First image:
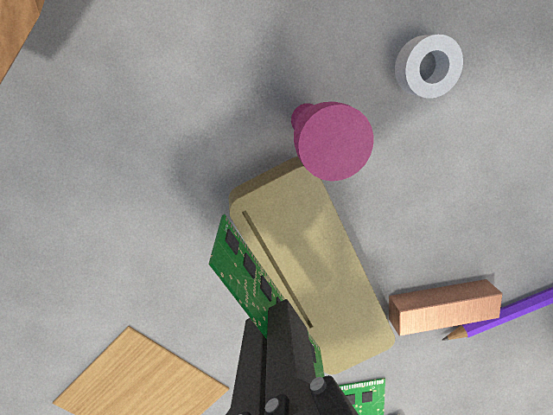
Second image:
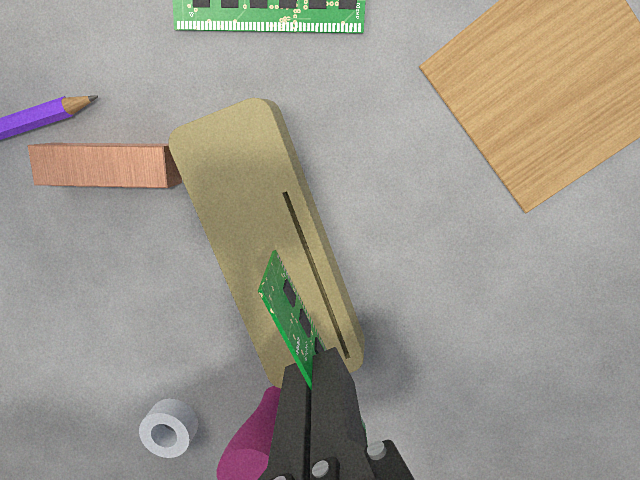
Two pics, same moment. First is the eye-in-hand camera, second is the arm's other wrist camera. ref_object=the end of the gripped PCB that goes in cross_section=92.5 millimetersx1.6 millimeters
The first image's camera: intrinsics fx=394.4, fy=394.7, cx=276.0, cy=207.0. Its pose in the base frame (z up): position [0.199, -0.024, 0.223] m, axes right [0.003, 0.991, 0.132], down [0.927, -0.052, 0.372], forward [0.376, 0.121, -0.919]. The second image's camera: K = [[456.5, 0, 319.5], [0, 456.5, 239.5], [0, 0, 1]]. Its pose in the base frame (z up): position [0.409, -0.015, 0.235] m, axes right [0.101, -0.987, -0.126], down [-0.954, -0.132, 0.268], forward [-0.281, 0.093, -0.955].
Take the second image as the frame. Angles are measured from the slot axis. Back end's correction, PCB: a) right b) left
b
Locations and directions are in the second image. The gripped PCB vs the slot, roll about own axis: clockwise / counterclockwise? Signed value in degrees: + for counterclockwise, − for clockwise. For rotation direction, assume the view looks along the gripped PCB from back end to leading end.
+5
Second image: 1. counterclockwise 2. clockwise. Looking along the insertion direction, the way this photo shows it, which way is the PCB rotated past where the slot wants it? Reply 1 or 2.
1
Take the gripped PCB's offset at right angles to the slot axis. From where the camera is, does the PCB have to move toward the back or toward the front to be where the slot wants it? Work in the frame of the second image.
front
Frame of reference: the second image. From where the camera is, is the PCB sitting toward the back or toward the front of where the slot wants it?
back
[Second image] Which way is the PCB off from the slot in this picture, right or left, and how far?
Right, 10.3 mm
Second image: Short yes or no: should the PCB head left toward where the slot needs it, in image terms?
Yes
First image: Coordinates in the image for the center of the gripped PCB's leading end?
(274, 286)
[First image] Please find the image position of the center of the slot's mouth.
(280, 274)
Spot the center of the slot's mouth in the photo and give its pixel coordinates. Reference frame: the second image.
(317, 279)
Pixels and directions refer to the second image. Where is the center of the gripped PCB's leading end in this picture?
(321, 342)
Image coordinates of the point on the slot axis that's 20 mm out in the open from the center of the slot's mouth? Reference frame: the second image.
(312, 294)
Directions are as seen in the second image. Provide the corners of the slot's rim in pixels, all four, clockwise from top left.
(283, 196), (288, 194), (349, 355), (345, 356)
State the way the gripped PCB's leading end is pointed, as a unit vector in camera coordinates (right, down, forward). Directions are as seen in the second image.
[0.01, -0.27, 0.96]
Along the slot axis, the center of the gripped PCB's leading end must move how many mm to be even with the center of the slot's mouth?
35.7 mm
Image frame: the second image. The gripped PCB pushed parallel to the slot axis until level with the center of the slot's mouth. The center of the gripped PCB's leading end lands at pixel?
(329, 308)
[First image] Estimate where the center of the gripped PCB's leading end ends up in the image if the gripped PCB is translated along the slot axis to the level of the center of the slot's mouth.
(267, 252)
